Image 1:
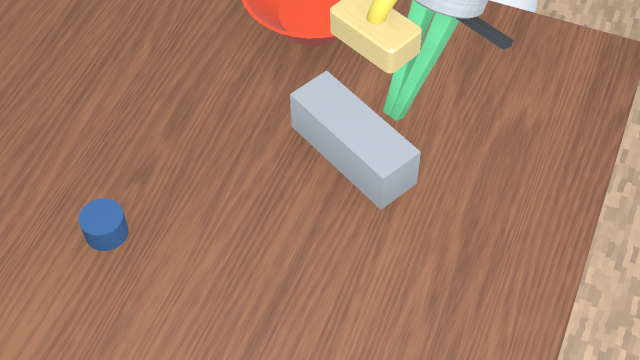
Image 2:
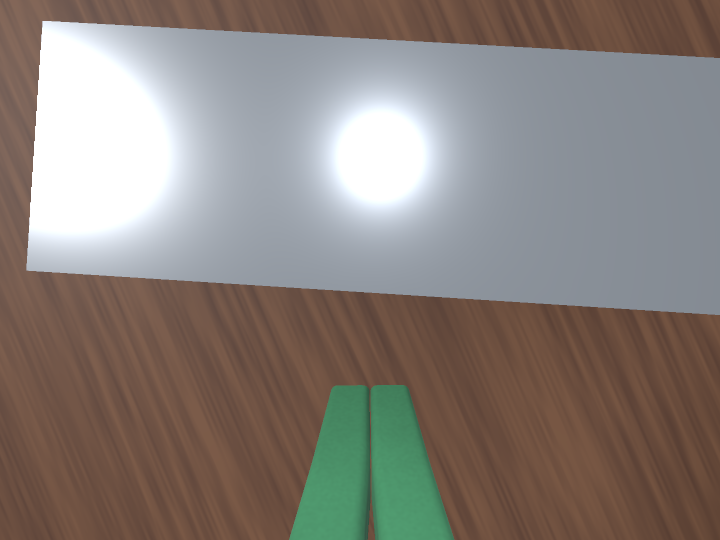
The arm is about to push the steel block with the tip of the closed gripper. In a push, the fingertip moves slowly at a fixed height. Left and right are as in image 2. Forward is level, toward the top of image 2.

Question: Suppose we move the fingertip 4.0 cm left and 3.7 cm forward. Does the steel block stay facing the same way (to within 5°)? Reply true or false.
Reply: false
